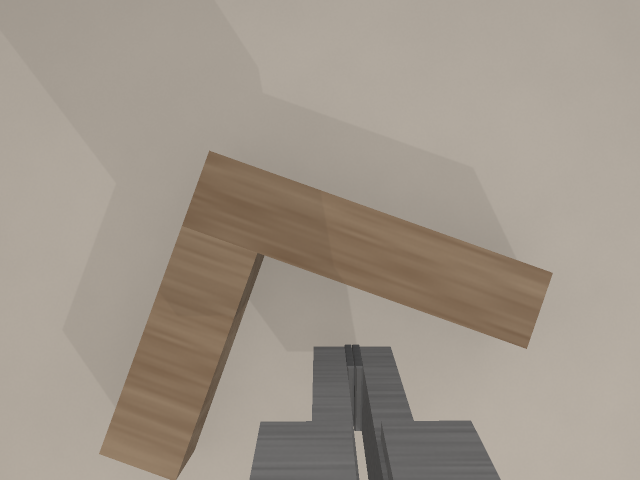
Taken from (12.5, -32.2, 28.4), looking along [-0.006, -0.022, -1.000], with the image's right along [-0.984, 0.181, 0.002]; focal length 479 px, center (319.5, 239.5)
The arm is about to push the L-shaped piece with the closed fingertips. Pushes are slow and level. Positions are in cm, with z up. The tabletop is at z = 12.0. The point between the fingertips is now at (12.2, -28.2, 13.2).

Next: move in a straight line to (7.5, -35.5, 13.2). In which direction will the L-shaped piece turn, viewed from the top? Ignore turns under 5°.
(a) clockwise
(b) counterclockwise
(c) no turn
b

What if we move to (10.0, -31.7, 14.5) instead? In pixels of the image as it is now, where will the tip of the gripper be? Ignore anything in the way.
(405, 255)
